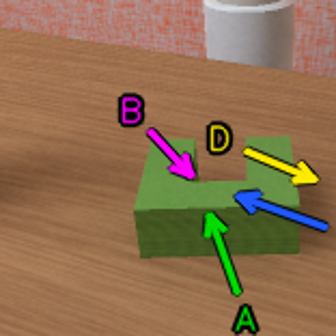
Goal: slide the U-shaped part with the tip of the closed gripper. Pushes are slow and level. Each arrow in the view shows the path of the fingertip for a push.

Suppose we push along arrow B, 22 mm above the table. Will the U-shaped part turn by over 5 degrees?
Yes.
